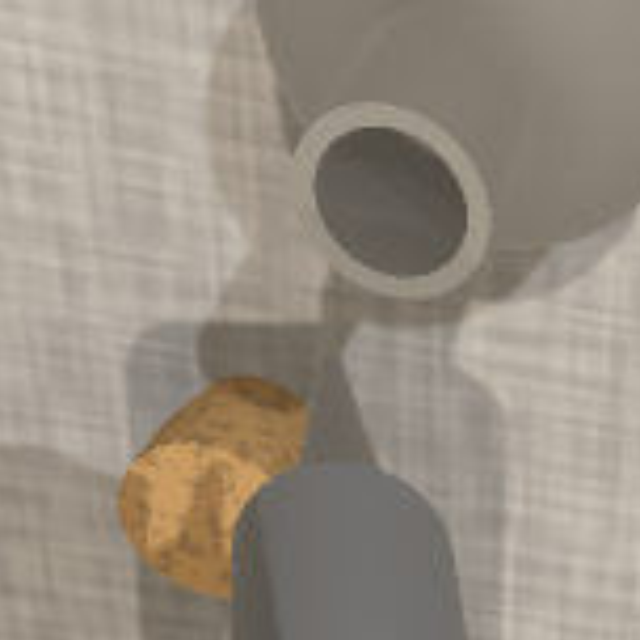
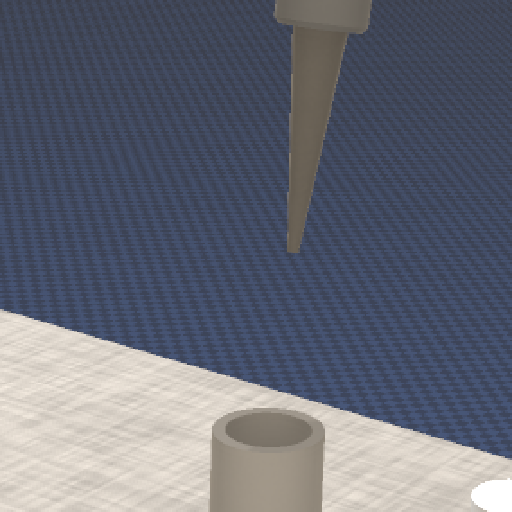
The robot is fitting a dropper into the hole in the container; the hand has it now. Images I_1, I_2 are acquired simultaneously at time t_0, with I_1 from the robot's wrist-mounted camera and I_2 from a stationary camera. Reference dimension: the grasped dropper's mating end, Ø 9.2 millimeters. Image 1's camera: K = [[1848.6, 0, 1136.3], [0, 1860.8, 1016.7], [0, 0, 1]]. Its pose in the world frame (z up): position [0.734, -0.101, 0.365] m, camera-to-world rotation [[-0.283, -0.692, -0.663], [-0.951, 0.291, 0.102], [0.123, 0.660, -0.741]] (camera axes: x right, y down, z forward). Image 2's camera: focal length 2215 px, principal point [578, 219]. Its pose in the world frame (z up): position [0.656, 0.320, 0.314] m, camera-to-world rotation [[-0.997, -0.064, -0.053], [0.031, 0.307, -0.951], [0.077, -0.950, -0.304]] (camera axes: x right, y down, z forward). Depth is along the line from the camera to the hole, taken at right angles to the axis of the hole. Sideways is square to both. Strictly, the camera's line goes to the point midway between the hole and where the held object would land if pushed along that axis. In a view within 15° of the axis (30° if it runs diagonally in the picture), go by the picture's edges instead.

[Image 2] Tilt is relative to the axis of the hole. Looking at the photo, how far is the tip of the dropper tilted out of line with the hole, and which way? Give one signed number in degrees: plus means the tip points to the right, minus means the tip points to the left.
-4.7°
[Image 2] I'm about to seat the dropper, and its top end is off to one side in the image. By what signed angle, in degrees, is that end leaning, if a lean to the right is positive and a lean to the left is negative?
4.7°
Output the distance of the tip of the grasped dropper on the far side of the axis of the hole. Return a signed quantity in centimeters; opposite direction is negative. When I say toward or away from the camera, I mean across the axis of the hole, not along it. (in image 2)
-0.2
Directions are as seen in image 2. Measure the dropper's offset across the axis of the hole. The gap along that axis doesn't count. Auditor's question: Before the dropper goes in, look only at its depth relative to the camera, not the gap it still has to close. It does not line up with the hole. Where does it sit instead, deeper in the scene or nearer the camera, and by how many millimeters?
Nearer the camera, 2 mm
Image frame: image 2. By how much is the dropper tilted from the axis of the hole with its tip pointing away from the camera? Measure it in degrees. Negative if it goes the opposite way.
-11.5
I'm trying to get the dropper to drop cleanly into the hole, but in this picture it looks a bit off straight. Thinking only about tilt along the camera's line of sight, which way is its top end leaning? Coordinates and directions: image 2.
Away from the camera
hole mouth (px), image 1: [391, 203]
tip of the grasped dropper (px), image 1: [332, 364]
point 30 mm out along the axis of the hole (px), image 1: [333, 315]
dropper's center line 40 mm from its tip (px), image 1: [346, 568]
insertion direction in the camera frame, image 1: [-0.12, -0.66, 0.74]
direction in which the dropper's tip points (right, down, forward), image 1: [-0.33, -0.63, 0.70]
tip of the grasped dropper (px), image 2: [292, 252]
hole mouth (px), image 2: [268, 429]
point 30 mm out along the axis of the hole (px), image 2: [275, 265]
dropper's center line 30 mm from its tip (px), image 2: [314, 73]
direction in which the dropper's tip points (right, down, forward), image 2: [-0.13, 0.99, 0.10]
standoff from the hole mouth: 3.3 cm
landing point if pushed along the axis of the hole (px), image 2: [285, 433]
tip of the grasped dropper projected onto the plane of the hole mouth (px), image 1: [395, 237]
